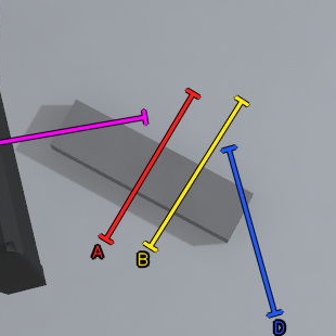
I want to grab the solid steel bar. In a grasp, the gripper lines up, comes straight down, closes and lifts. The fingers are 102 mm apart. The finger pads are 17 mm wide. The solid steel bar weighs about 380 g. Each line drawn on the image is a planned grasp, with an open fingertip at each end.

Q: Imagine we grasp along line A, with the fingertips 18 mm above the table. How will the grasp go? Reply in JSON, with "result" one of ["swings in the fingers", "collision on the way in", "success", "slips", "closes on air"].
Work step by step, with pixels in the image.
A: Open fingertips: (106, 239) and (193, 93)
Way in: clear.
Between the pads: nothing. They close 5 mm short of it.
Answer: {"result": "closes on air"}
